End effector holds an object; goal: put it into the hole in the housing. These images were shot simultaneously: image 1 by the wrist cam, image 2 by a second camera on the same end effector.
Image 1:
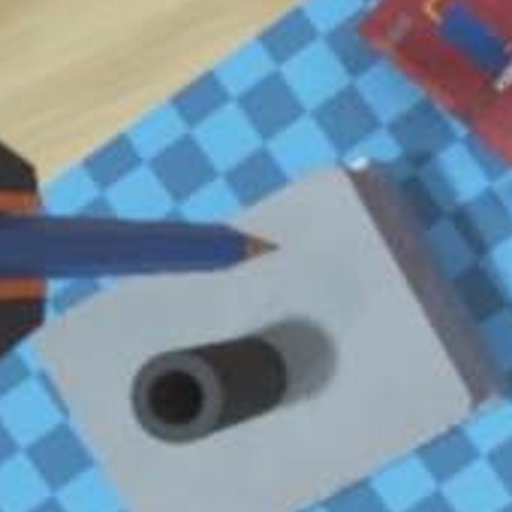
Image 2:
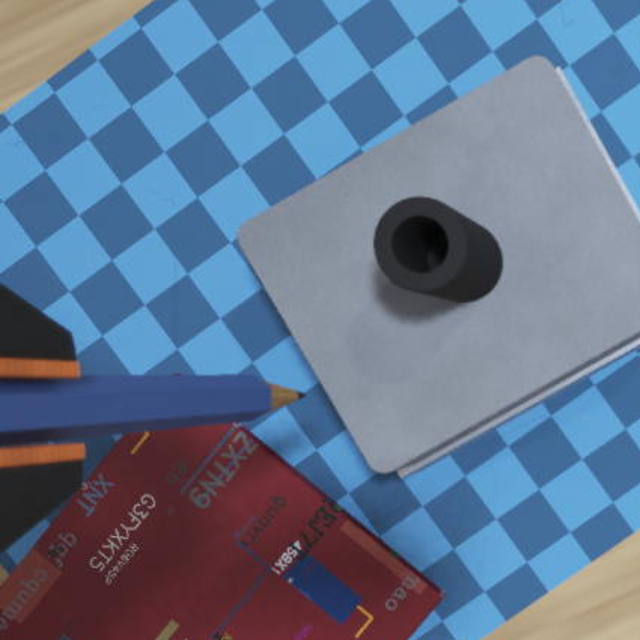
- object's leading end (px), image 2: (303, 395)
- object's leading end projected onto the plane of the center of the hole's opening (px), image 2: (312, 394)
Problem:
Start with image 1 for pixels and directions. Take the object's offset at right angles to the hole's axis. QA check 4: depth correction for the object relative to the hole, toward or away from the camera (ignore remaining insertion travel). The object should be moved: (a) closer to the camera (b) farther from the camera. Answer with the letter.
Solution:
b
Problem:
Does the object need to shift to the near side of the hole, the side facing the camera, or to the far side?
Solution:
far
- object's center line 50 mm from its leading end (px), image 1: (131, 247)
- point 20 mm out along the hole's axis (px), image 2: (385, 229)
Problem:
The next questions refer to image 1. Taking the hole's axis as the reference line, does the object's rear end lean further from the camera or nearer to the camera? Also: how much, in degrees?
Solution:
nearer, 1°
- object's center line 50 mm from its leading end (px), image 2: (152, 403)
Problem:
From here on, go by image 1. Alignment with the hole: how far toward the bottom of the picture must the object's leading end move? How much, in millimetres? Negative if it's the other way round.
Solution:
+30
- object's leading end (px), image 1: (276, 247)
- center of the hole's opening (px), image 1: (175, 397)
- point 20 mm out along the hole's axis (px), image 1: (116, 414)
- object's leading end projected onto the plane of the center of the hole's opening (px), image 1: (286, 247)
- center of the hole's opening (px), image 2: (420, 244)
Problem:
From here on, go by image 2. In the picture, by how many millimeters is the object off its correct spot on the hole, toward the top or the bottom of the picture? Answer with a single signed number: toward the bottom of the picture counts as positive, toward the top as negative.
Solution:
+37 mm
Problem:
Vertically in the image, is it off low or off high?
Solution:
Low
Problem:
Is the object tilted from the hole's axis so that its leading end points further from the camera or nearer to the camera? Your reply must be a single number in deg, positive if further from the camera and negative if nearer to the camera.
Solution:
-1
